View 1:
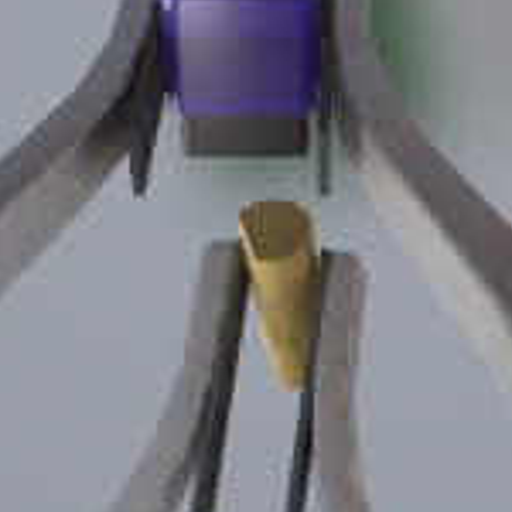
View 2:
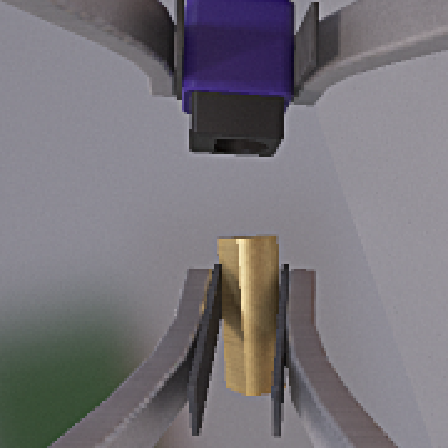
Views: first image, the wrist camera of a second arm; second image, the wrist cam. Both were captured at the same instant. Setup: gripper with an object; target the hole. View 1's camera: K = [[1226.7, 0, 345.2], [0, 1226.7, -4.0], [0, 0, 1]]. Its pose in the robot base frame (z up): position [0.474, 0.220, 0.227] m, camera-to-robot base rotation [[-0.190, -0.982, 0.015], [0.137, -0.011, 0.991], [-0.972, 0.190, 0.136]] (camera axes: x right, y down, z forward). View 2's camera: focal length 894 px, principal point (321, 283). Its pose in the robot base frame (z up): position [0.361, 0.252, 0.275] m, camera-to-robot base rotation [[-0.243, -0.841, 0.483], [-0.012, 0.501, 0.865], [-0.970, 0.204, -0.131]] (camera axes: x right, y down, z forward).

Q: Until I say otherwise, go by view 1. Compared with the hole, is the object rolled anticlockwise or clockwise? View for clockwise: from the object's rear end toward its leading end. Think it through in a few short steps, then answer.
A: Across its leading end, its midline runs from (237, 240) to (301, 219)
Matched to the hole, that would run from (236, 232) to (302, 227)
So it's rolled about 19° clockwise
Final answer: Clockwise

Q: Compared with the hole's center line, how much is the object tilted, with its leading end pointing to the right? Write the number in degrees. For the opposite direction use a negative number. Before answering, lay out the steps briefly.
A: Leading end at (269, 229)
20 mm back along its center line: (287, 325)
If it were straight, that would be at (273, 340)
The difference has a component of 14.3 px to the right
At about 6.92 px/mm, that's 14.3 / 6.92 = 2.1 mm
Its rear end leans asin(2.1 / 20) = 6° that way, so its leading end points to the left
Final answer: -6

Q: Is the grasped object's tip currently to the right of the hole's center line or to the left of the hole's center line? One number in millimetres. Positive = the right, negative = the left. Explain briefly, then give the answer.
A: Leading end at (269, 229), hole at (250, 123)
Gap along the axis ≈ 16.4 mm
Pushed straight in, it lands at (265, 129)
Its miss has a component of 15.5 px to the right
Scale that way ≈ 7.67 px/mm
Offset = 15.5 / 7.67 = 2.0 mm
Final answer: 2.0

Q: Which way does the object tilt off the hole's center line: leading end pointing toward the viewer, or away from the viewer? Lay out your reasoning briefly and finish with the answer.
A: Leading end at (269, 229)
20 mm back along its center line: (287, 325)
If it were straight, that would be at (273, 340)
The difference has a component of 12.7 px away from the viewer
At about 4.86 px/mm, that's 12.7 / 4.86 = 2.6 mm
Its rear end leans asin(2.6 / 20) = 7° that way, so its leading end points toward the viewer
Final answer: Toward
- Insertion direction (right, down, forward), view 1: [0.00, -0.89, -0.46]
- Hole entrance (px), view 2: (234, 146)
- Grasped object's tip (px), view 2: (244, 237)
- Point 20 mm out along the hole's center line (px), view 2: (231, 258)
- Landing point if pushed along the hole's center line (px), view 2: (247, 145)

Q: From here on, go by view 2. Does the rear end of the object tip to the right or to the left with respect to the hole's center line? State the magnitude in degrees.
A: Right, 5°

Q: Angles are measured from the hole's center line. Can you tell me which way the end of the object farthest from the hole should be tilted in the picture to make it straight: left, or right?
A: Left
